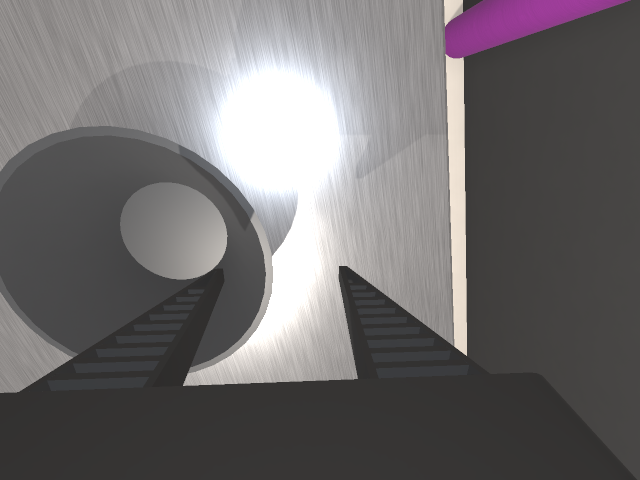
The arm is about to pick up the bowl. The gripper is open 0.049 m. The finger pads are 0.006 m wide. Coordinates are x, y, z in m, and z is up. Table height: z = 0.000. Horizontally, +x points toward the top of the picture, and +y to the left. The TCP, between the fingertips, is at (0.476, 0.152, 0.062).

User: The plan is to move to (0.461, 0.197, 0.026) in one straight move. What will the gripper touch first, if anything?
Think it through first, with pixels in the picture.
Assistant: Path of the gripper's tip: (281, 273) to (202, 268)
Height above the table: 0.062 m to 0.026 m
After 0.040 m, a finger hits the bowl at (271, 274).
Answer: The bowl

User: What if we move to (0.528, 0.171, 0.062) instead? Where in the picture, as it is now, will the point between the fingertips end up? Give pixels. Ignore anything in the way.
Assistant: (220, 146)
